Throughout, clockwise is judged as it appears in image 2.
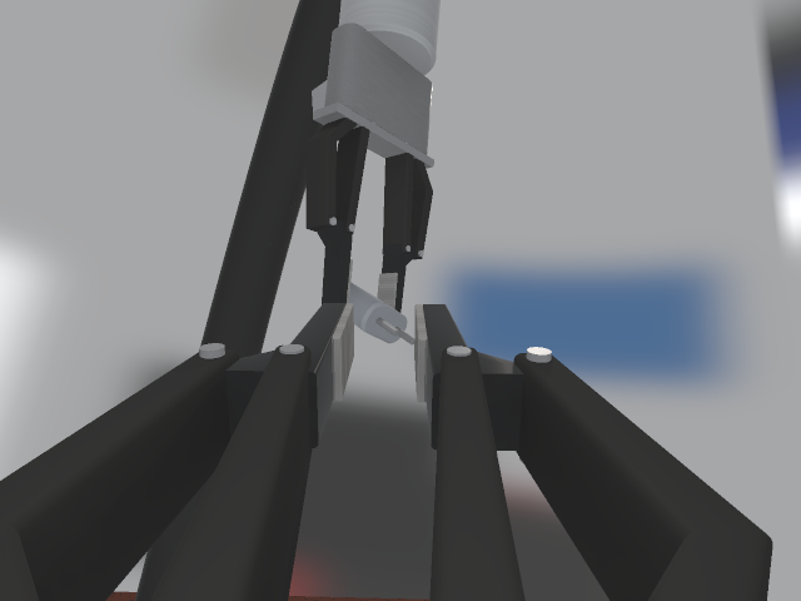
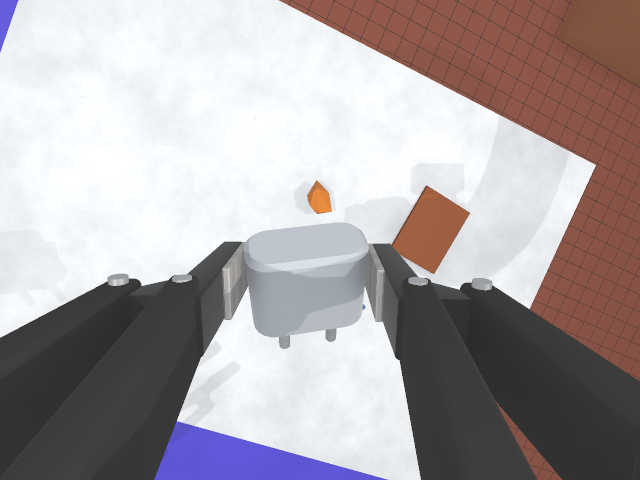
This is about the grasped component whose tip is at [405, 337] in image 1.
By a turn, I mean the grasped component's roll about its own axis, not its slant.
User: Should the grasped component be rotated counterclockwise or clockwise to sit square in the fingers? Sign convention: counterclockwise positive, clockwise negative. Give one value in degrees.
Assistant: -11.6

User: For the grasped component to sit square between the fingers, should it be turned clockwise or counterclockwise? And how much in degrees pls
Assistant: clockwise, 11.6°
